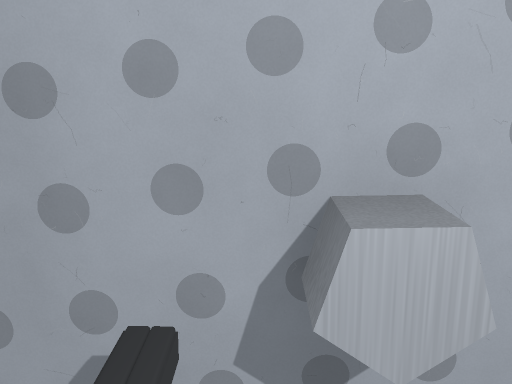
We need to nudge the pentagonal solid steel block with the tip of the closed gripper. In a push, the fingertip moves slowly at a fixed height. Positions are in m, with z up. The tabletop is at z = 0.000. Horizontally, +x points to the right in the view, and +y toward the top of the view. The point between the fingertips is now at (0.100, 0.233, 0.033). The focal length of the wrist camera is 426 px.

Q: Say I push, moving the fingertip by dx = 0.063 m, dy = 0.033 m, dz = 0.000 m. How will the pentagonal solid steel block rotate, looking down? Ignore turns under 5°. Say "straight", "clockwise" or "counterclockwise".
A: clockwise
